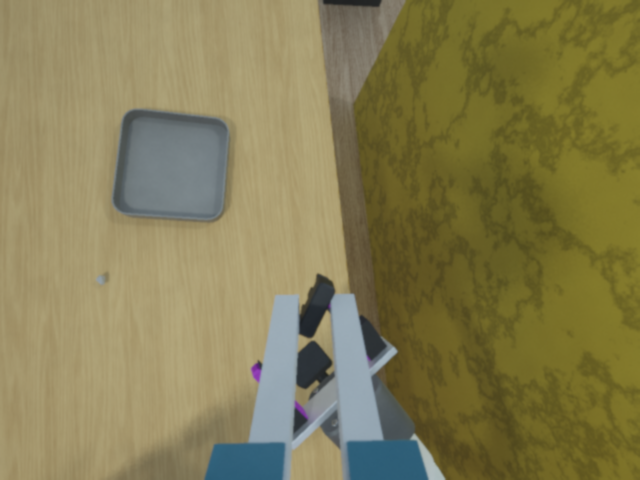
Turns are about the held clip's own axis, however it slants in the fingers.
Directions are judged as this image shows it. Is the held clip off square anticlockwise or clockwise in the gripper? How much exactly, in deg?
25° clockwise

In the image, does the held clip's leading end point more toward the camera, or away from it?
Away

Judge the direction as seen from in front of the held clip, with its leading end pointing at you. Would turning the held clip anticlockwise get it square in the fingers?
No
